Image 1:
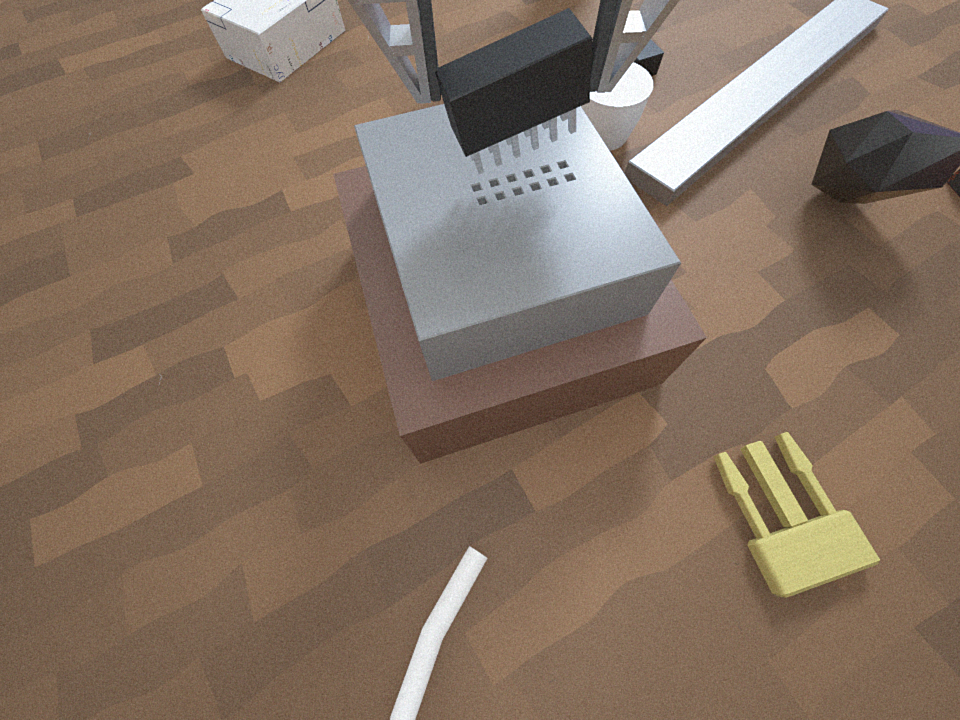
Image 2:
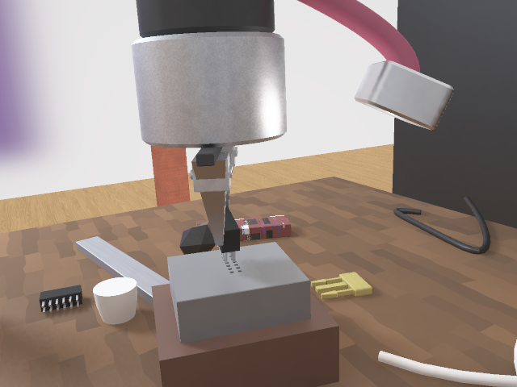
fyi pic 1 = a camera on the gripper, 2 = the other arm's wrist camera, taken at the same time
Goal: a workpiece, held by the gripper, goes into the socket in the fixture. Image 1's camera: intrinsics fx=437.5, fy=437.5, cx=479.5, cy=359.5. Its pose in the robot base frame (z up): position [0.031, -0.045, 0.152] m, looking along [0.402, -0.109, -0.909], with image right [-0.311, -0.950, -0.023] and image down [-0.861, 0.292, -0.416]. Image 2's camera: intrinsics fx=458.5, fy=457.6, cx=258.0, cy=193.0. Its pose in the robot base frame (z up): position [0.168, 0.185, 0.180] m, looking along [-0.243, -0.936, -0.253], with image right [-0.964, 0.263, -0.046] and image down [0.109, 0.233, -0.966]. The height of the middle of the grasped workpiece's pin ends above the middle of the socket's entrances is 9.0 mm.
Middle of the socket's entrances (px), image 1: (523, 182)
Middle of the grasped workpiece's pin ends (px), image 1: (522, 144)
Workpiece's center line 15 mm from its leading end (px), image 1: (515, 92)
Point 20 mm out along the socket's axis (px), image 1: (529, 114)
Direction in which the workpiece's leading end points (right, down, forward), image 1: [0.19, 0.35, 0.92]
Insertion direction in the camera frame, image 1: [0.02, 0.42, 0.91]
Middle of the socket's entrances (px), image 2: (231, 263)
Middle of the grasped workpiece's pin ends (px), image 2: (225, 251)
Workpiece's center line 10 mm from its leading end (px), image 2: (225, 237)
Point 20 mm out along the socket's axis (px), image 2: (229, 234)
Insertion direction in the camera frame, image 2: [0.05, 0.97, 0.25]
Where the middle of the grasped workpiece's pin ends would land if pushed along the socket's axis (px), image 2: (226, 264)
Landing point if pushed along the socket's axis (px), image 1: (520, 172)

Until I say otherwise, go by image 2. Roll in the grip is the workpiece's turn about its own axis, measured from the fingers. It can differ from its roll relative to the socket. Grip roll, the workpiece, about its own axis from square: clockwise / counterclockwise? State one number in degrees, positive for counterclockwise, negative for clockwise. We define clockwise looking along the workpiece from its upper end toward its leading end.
17

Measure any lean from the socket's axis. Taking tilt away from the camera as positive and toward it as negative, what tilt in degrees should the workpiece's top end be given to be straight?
+10°

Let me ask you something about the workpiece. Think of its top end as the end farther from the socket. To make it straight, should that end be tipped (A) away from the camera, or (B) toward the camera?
A

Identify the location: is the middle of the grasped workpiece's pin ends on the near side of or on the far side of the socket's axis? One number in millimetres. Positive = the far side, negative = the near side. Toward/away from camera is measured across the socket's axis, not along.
0

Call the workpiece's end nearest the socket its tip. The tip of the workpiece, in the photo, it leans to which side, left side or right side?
left

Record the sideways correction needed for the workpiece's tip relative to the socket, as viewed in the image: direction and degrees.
Right, 2°

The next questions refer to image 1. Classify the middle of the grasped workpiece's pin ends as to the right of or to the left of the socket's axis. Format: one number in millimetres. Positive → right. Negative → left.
-1

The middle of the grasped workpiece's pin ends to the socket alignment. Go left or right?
Right
